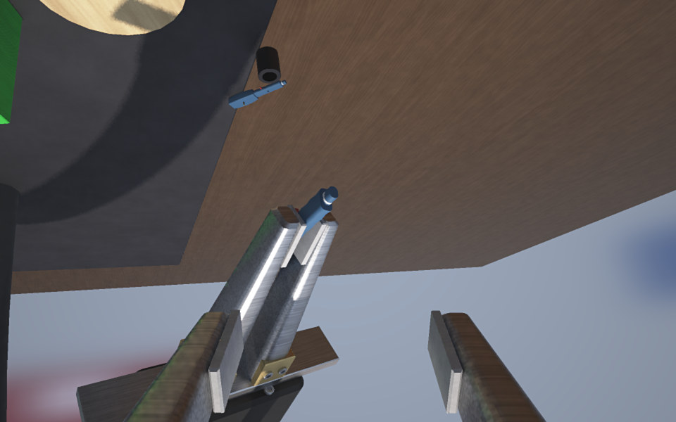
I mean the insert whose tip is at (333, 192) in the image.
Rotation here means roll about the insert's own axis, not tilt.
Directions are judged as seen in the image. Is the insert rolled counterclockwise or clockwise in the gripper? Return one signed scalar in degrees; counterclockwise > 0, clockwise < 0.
-16

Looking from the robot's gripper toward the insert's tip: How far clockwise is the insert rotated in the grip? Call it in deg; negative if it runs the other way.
-16

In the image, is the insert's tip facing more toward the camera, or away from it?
toward
